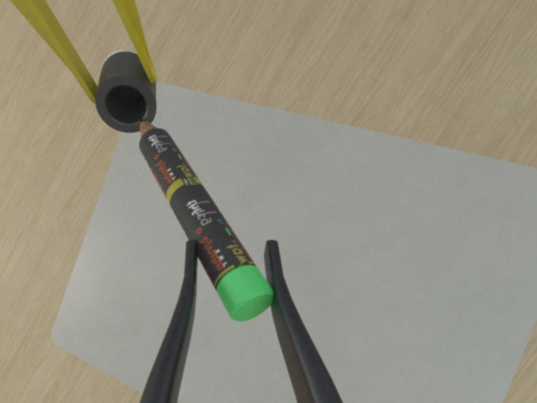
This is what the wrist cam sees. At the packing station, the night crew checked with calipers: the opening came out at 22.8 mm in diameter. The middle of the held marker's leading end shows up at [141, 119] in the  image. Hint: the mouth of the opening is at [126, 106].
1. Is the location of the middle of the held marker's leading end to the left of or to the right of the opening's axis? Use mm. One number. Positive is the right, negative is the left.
+8.7

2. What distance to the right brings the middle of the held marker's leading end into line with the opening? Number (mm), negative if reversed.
-8.7

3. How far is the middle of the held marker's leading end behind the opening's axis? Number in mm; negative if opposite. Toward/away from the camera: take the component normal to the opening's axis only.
+1.8

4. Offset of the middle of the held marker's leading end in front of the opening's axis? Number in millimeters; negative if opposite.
-1.8

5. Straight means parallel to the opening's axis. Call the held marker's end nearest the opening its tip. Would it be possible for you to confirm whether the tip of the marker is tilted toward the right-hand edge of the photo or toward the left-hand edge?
It is tilted toward the left-hand edge.
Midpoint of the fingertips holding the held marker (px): [231, 247]
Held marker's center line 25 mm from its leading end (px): [155, 143]
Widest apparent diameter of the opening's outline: 42 px
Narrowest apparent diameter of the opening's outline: 36 px
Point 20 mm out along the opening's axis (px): [124, 125]
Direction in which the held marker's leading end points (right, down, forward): [-0.42, -0.71, 0.57]
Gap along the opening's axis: 8.6 mm
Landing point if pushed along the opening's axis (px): [141, 111]
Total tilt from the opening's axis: 18 degrees
